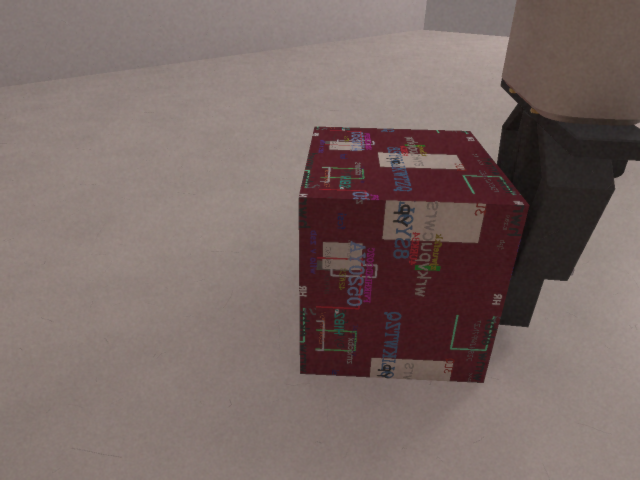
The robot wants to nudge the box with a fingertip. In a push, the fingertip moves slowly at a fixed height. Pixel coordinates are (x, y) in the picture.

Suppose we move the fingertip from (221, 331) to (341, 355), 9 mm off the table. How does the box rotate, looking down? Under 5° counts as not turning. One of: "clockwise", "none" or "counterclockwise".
counterclockwise
